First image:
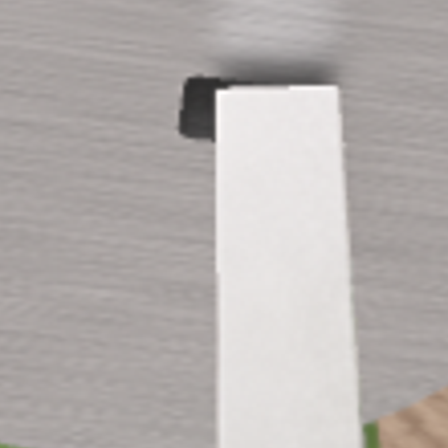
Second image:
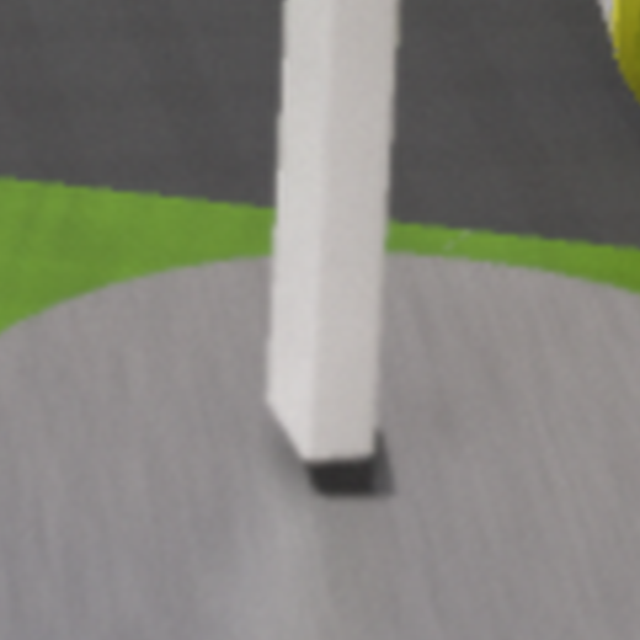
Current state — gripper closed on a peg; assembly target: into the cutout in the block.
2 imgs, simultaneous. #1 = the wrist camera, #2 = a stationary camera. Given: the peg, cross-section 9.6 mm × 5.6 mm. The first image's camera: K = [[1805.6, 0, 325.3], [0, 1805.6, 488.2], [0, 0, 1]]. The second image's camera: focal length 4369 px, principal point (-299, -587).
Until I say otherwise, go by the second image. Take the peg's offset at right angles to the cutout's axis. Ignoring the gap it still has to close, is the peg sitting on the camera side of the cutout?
No
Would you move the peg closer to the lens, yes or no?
Yes
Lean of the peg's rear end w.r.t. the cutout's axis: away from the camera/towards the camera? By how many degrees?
Away, 1°
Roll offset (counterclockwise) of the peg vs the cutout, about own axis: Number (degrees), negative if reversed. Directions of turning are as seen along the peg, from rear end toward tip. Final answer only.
10
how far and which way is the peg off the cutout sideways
2.2 mm left
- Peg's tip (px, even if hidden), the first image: (278, 110)
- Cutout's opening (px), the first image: (246, 114)
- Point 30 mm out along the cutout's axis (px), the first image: (245, 405)
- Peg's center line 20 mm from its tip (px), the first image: (285, 298)
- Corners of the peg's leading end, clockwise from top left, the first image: (221, 89), (333, 85), (333, 131), (224, 135)
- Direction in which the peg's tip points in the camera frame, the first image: [-0.04, -0.80, 0.60]
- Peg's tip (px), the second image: (319, 429)
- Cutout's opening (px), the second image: (346, 459)
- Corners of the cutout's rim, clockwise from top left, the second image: (294, 422), (379, 423), (400, 497), (313, 497)
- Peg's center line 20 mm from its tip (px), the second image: (331, 193)
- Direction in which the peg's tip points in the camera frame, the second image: [0.00, 0.96, 0.29]
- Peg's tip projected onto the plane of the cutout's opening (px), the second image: (319, 444)
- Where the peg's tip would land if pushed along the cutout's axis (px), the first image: (278, 100)
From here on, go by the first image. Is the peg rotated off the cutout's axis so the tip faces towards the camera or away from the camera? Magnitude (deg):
0°
